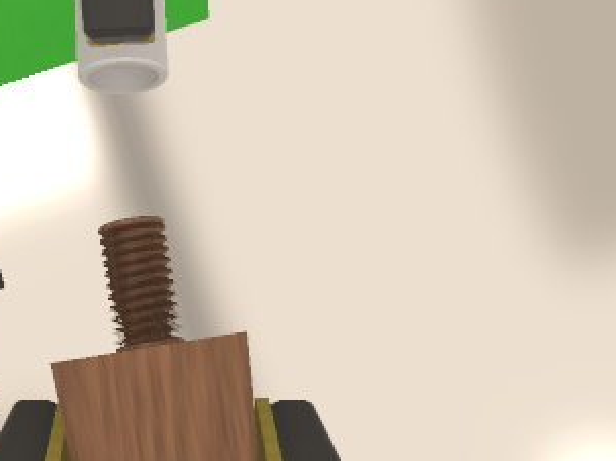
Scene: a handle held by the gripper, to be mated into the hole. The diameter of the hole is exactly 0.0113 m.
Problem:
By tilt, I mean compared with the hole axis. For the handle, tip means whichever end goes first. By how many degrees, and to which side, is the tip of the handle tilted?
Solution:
6° to the left
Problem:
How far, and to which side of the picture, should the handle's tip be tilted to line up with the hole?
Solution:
6° to the right
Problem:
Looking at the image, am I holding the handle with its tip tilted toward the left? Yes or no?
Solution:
Yes
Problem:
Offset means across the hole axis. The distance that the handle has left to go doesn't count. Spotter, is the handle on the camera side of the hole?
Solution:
Yes
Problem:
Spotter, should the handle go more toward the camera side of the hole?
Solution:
No
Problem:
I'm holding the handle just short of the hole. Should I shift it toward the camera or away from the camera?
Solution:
I should shift it away from the camera.
